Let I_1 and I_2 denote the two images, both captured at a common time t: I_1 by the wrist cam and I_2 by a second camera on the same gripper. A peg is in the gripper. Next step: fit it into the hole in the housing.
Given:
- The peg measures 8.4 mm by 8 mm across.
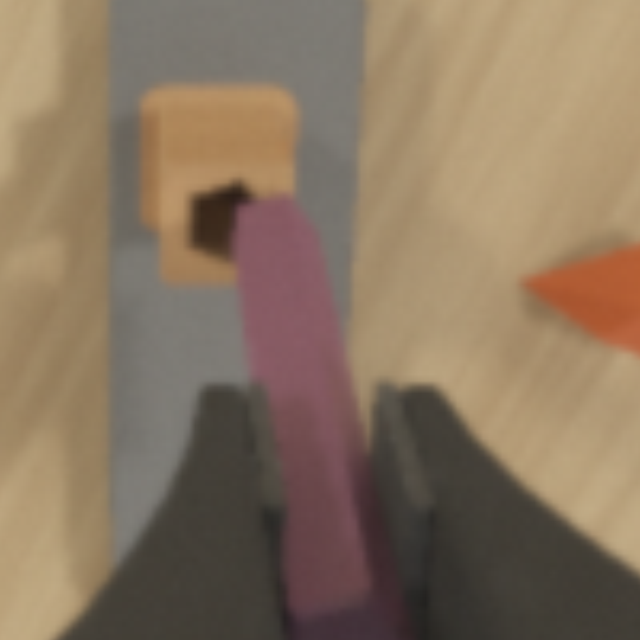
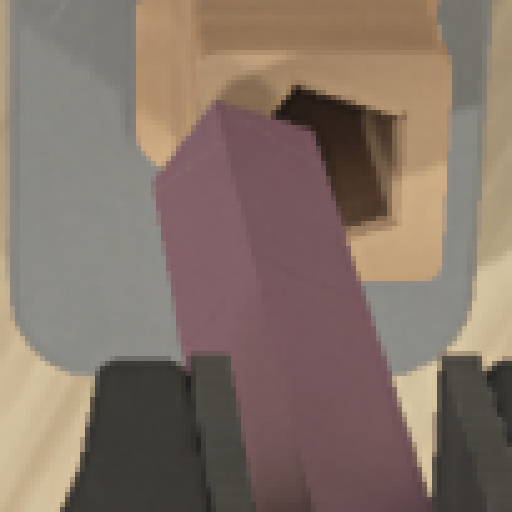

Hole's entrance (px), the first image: (226, 224)
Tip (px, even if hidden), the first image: (271, 230)
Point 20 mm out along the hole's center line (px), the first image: (237, 296)
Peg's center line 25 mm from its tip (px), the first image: (290, 337)
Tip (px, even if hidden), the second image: (238, 177)
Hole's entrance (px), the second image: (320, 169)
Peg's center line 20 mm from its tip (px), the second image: (271, 310)
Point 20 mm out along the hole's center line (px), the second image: (360, 319)
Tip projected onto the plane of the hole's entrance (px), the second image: (236, 167)
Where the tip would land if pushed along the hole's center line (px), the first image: (270, 225)
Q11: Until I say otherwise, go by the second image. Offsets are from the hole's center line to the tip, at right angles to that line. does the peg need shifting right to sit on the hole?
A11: yes
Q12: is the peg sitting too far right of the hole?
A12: no
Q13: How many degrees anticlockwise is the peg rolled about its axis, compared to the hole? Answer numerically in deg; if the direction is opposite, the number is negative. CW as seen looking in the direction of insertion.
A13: 0
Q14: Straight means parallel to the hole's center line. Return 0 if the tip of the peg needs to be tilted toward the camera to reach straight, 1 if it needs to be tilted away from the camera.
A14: 0
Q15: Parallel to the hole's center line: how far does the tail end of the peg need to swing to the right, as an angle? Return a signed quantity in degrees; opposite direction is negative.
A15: -1
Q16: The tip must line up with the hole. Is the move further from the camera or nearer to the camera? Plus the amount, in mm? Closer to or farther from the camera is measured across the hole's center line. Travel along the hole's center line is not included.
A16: 1.2 mm further
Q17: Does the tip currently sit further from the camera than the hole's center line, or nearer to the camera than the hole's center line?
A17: Nearer
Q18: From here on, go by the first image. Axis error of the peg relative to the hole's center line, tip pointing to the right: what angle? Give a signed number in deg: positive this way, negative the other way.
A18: 1
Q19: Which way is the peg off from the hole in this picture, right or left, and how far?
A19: Right, 4.2 mm
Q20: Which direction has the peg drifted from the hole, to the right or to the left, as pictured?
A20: It has drifted to the right.
